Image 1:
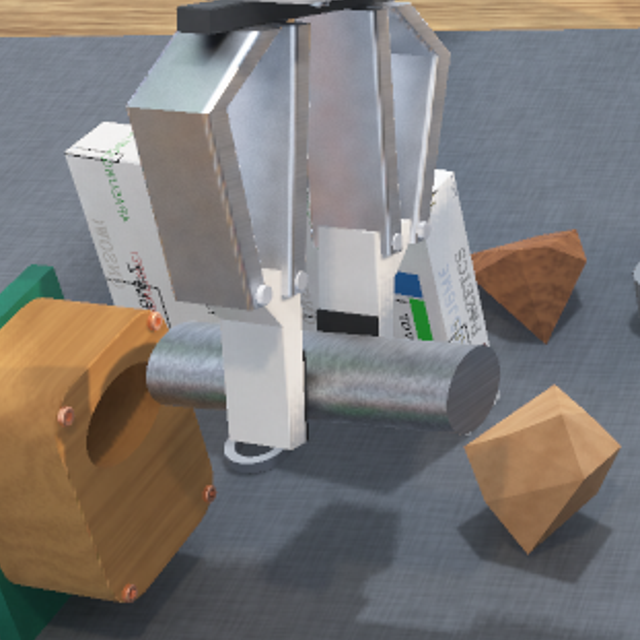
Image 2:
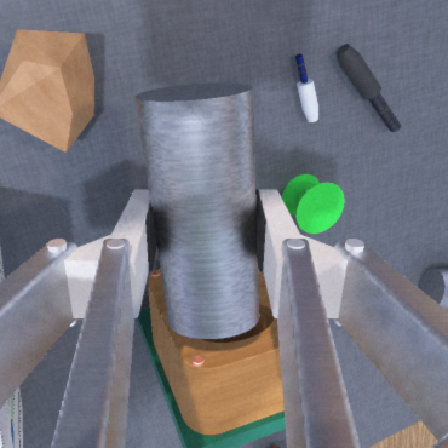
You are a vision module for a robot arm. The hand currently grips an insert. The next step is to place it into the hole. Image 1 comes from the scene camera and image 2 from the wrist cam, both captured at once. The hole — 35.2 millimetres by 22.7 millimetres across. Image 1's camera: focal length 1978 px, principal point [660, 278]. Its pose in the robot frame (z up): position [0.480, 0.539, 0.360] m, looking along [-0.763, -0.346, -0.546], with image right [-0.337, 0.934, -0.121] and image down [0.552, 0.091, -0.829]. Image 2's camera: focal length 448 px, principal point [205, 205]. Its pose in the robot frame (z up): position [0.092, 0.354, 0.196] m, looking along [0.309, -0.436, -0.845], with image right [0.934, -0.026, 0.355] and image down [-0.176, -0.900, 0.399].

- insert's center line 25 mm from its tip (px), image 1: [266, 370]
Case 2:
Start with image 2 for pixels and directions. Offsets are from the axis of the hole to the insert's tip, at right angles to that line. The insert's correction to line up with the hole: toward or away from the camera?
Away
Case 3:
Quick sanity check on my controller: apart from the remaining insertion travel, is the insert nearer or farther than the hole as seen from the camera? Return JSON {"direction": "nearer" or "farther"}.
{"direction": "nearer"}
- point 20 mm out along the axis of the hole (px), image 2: [233, 280]
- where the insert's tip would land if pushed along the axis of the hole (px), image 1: [141, 358]
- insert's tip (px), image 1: [181, 363]
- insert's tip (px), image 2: [213, 318]
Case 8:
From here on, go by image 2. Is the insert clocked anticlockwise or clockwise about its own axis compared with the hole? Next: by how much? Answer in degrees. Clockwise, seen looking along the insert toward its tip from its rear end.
21° clockwise
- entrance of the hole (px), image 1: [125, 414]
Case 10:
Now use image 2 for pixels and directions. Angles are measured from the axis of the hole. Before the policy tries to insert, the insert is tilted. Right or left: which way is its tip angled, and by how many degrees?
Right, 3 degrees
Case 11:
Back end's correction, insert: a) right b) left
a
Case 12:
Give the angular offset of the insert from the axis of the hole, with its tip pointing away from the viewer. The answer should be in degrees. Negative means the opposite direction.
1
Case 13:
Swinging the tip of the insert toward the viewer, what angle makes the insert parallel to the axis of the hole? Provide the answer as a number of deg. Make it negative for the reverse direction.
1
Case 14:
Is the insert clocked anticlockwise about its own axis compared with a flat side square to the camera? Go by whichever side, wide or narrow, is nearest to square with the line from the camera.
no
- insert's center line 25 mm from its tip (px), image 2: [208, 261]
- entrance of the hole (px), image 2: [233, 321]
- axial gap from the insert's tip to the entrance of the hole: 12.5 mm
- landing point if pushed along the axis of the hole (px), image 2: [214, 344]
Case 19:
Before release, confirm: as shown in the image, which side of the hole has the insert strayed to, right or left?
Left
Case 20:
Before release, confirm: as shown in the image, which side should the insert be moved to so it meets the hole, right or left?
Right
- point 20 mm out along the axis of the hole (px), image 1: [190, 423]
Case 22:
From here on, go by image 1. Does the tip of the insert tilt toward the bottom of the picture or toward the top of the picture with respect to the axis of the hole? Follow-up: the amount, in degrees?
2° down
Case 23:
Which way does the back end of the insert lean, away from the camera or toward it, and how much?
Away from the camera, 2 degrees.
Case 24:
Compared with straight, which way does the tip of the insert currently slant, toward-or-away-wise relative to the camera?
Toward the camera
